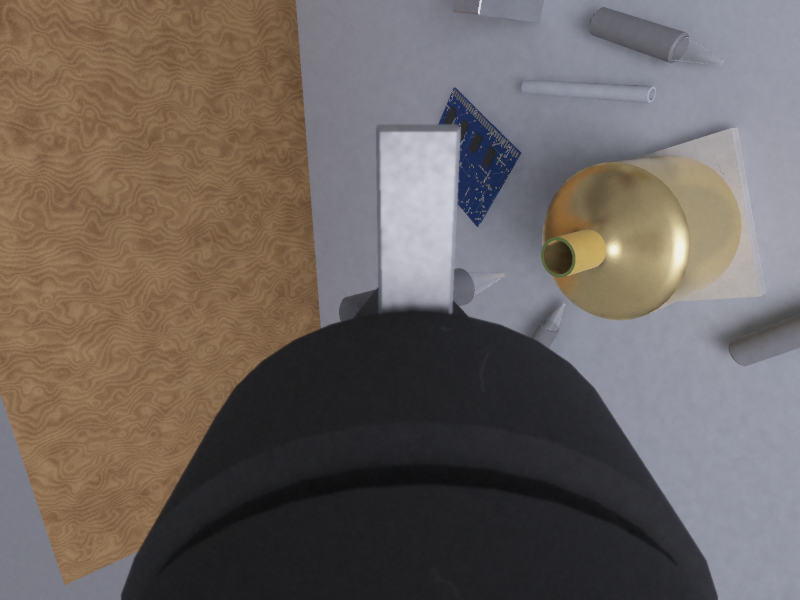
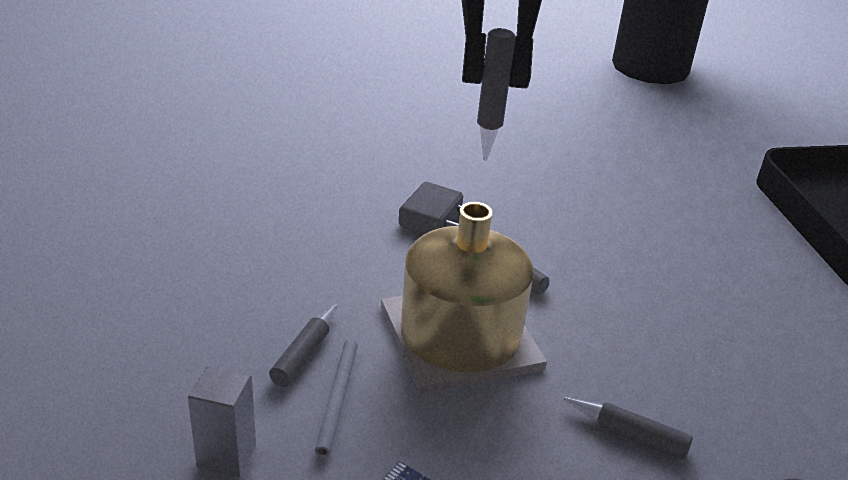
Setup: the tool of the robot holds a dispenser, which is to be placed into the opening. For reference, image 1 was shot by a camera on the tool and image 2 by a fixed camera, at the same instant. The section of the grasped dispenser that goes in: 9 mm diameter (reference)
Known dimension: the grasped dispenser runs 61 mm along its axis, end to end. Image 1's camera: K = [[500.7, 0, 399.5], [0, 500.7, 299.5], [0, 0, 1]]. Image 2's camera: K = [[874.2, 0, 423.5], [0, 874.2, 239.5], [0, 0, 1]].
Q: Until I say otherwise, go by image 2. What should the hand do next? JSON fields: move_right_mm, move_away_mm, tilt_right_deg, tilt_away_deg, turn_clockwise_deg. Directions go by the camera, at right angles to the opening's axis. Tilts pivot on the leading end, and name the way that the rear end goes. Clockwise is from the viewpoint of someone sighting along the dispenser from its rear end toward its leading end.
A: {"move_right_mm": -1.1, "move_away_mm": 0.6, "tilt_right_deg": 0, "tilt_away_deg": 0, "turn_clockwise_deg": 0}
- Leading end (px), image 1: (502, 274)
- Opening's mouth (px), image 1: (557, 257)
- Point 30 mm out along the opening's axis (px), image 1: (501, 272)
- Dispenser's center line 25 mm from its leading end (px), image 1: (447, 290)
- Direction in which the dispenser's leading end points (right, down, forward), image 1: [0.80, -0.22, 0.56]
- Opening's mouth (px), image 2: (476, 210)
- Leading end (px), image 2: (485, 159)
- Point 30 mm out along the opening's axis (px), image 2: (483, 156)
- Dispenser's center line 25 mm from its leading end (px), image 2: (491, 110)
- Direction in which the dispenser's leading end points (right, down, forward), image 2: [-0.07, 0.81, 0.58]
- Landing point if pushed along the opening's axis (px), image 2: (478, 211)
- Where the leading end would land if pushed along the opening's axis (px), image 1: (555, 259)
